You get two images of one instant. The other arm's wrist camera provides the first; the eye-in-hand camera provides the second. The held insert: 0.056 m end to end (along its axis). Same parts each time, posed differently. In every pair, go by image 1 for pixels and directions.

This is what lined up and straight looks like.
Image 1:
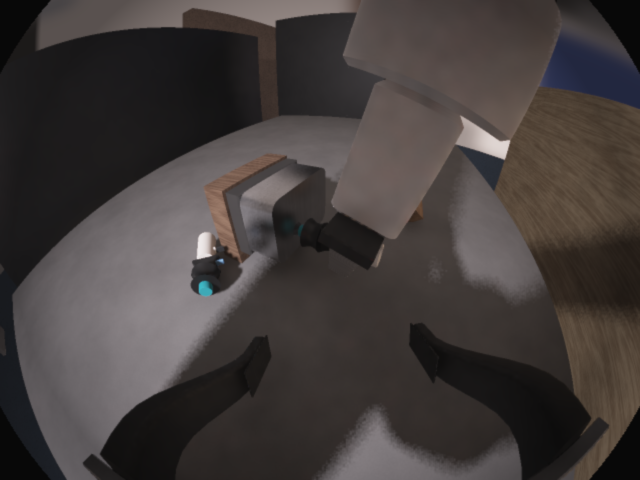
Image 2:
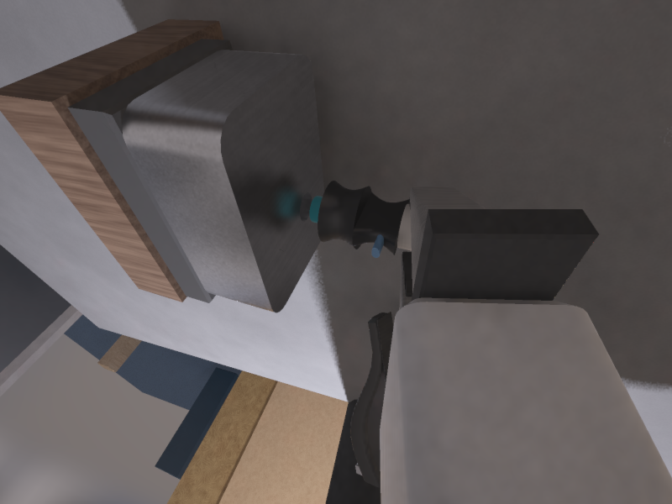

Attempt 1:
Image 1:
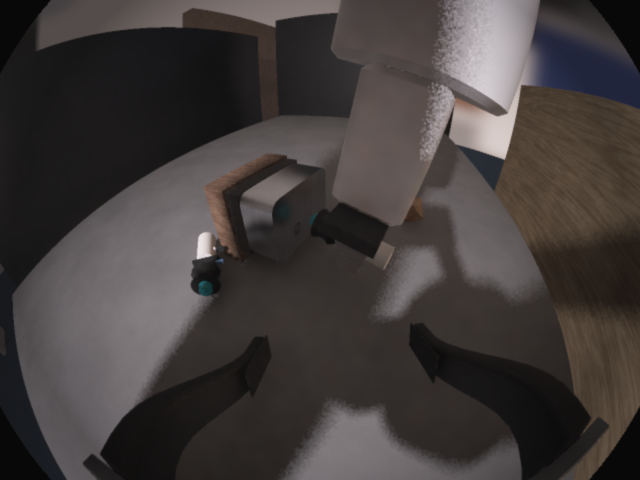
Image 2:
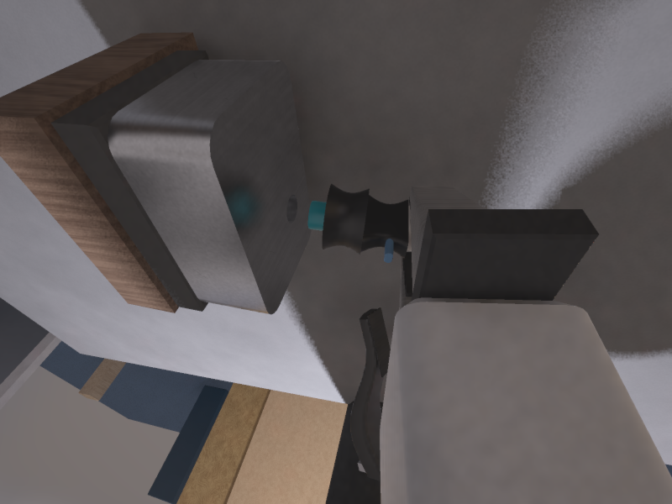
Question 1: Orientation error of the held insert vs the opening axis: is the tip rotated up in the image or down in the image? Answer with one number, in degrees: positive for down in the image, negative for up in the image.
-10
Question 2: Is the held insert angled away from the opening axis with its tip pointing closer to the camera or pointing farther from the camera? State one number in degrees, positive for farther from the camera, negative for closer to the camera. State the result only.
1
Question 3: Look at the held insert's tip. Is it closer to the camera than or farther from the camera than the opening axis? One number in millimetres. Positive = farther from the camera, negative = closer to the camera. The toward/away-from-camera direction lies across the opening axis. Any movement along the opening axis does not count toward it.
-1.0
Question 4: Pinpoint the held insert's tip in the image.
[313, 219]
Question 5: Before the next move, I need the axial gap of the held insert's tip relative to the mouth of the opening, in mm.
10.0

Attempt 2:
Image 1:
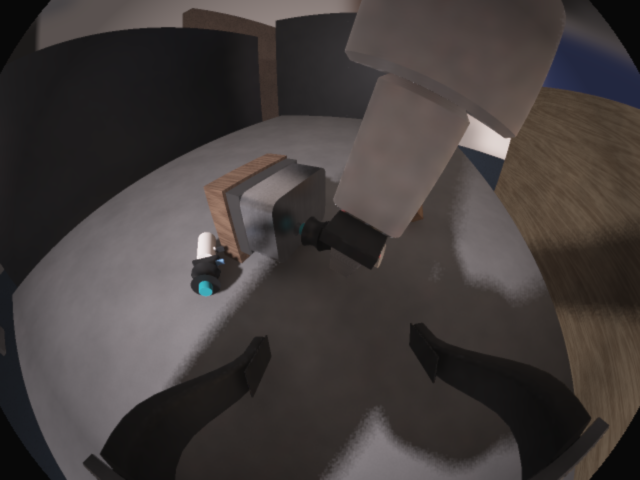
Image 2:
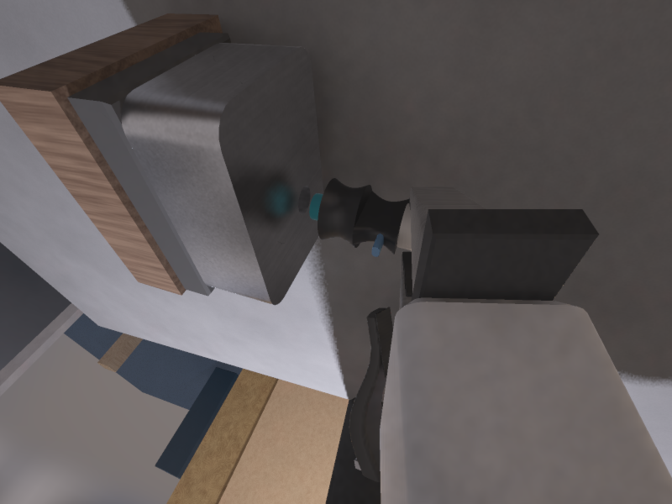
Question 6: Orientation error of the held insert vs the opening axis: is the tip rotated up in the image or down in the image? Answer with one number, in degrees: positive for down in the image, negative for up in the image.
-1
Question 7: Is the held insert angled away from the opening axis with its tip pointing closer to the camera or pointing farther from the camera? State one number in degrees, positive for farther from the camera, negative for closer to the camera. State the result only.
1
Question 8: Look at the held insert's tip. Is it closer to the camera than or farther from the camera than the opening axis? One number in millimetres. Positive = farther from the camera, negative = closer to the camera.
-1.3
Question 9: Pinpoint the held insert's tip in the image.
[302, 228]
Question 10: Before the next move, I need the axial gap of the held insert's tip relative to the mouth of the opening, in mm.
4.4

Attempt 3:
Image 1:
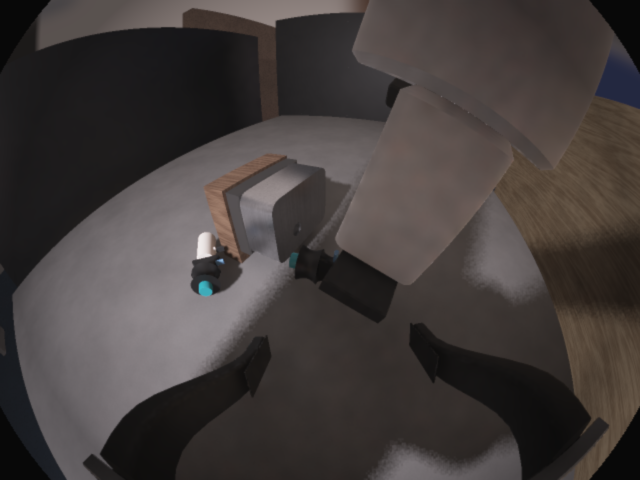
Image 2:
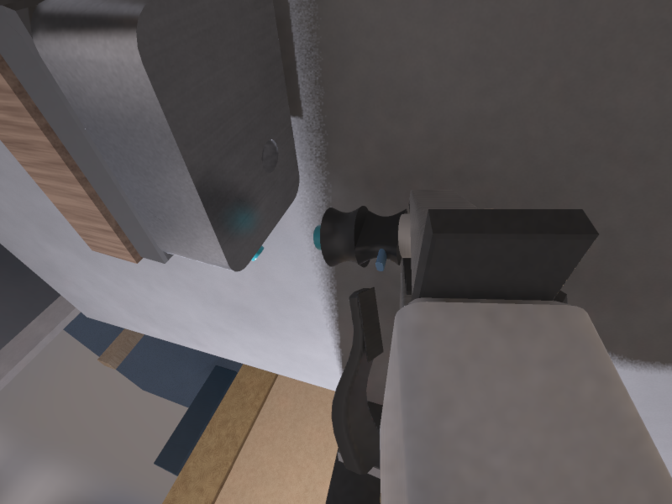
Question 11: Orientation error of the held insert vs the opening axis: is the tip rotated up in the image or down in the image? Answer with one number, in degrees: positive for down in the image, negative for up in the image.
6
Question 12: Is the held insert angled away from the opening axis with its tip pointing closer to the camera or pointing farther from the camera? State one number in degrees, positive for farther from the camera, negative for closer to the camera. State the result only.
-13
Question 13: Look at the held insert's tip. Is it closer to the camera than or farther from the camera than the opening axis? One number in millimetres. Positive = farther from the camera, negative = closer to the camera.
-21.5
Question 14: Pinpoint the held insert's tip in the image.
[291, 259]
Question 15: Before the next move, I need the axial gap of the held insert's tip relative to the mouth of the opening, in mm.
14.1

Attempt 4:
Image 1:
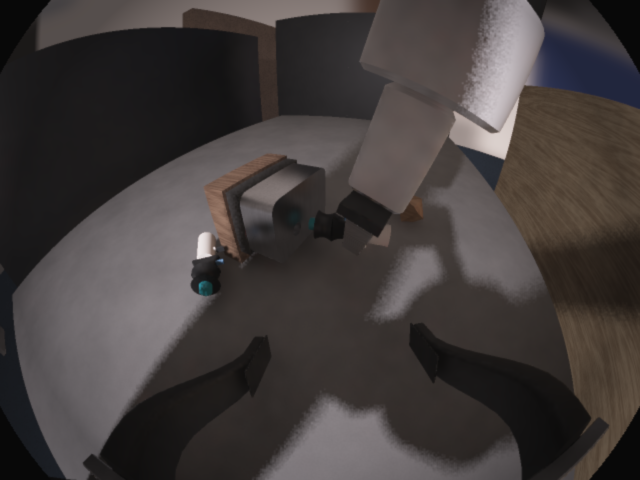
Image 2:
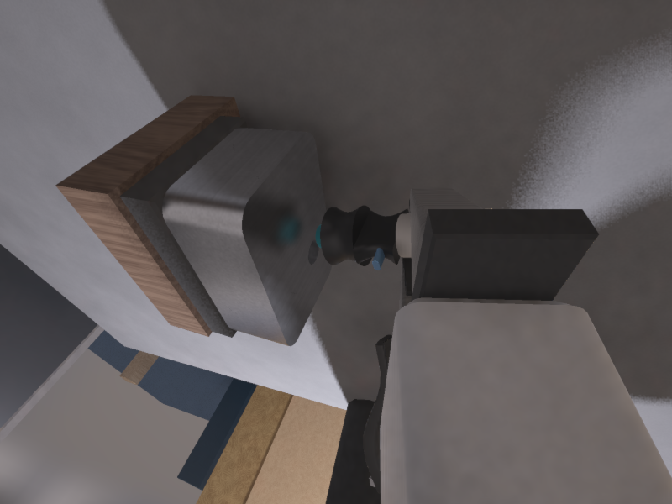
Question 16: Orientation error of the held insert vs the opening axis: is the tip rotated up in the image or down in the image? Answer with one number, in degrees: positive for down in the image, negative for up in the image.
8
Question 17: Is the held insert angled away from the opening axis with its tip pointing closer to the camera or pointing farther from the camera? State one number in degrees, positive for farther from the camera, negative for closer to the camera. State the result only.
-10
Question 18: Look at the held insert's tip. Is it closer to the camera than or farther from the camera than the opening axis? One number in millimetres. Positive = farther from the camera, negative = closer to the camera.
7.1
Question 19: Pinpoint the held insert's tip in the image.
[310, 223]
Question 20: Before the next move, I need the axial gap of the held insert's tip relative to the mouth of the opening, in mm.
4.8
